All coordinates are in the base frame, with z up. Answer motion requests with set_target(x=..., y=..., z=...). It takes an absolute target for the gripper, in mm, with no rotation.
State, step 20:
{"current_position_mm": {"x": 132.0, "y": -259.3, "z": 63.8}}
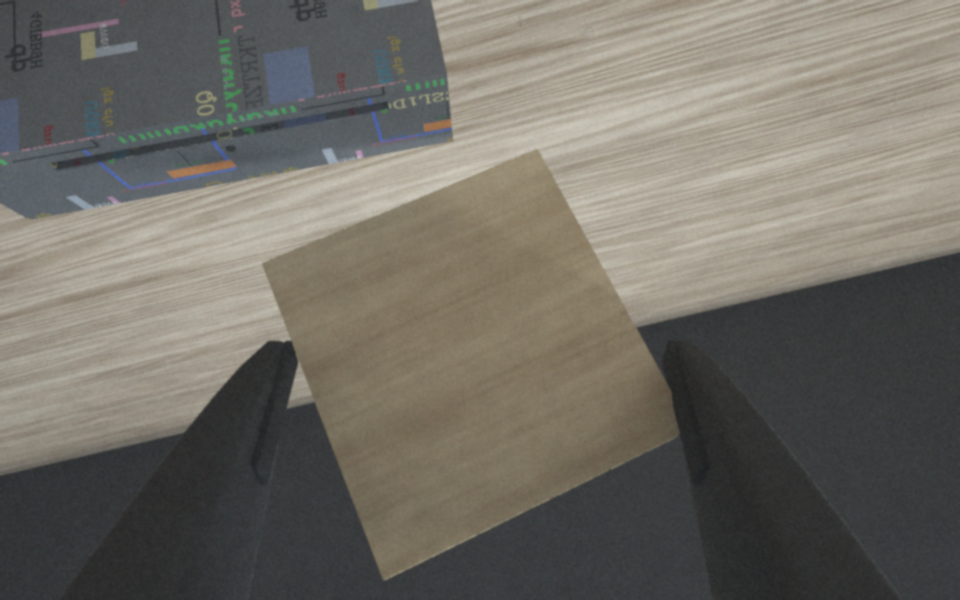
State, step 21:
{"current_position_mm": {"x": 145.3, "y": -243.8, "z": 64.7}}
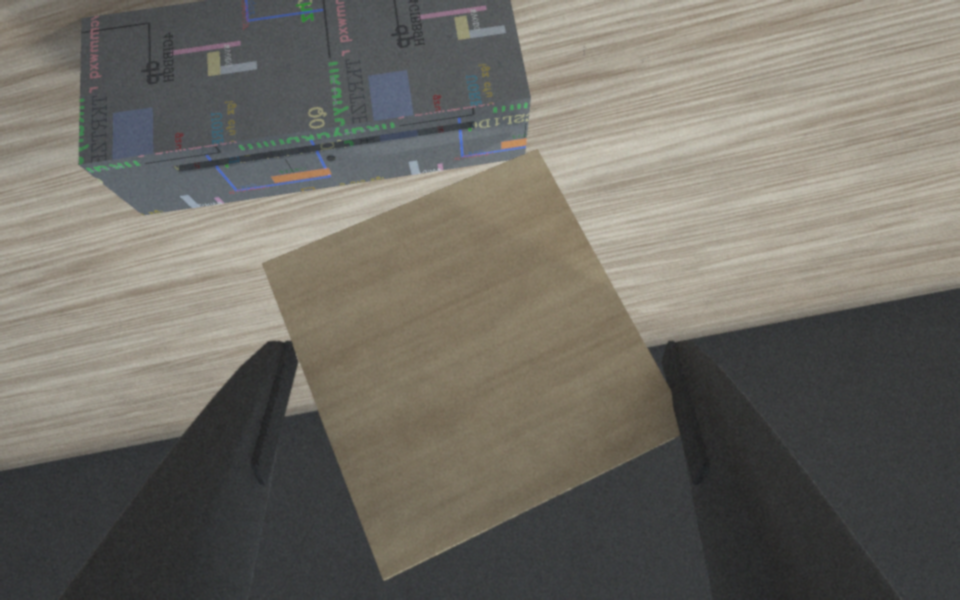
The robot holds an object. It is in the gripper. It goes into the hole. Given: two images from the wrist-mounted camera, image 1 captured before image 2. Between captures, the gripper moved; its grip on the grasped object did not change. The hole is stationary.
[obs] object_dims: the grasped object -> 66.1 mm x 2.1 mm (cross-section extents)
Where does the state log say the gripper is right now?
{"x": 145.3, "y": -243.8, "z": 64.7}
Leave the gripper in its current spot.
set_target(x=145.3, y=-243.8, z=64.7)
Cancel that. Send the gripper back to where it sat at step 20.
set_target(x=132.0, y=-259.3, z=63.8)
